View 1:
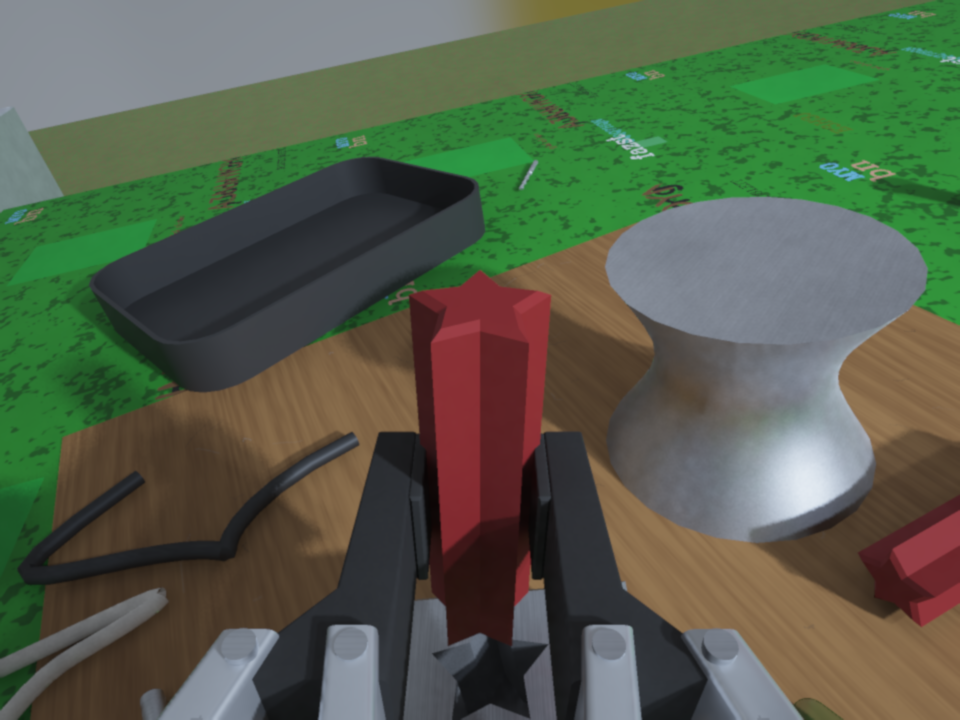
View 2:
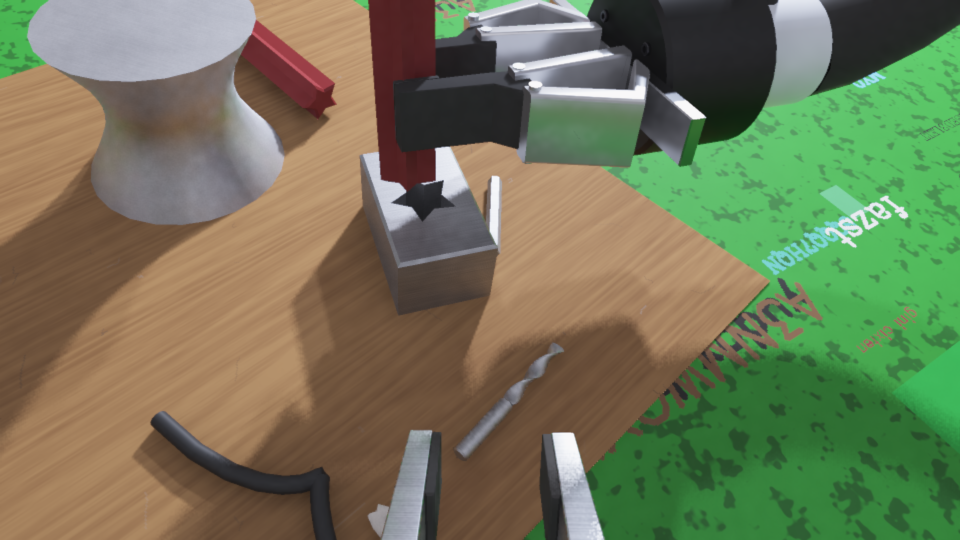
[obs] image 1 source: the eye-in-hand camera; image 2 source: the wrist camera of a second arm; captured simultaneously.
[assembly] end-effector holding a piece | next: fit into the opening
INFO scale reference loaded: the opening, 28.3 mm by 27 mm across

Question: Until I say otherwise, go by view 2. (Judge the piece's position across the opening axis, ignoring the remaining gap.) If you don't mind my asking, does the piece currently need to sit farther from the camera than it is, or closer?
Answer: farther
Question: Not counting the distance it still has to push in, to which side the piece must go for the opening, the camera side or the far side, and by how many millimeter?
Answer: To the far side, 2.3 mm.
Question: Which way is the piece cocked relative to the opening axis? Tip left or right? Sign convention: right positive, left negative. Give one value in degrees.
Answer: 2
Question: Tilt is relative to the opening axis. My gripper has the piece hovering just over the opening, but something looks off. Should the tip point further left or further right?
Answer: Further left.
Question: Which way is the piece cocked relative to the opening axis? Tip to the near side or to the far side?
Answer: Near side
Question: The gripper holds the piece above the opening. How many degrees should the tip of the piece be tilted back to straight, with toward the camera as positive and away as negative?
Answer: -8°
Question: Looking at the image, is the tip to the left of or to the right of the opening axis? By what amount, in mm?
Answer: 6.5 mm left
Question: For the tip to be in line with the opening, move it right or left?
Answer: Right
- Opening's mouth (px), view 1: (489, 667)
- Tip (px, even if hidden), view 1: (479, 609)
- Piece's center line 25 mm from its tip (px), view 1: (479, 540)
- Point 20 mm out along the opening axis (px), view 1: (477, 620)
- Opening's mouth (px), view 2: (423, 197)
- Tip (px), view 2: (408, 177)
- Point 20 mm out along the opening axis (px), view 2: (424, 162)
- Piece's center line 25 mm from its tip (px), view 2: (406, 124)
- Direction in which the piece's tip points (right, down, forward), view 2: [-0.04, 0.74, 0.67]
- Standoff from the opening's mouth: 13.1 mm
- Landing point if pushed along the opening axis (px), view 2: (408, 200)
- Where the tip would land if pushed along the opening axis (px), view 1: (488, 639)
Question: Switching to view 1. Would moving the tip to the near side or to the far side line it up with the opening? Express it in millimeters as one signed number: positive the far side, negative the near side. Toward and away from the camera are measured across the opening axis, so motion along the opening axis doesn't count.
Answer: -6.8
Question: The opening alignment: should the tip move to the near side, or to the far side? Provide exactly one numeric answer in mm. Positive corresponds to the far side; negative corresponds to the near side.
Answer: -6.8
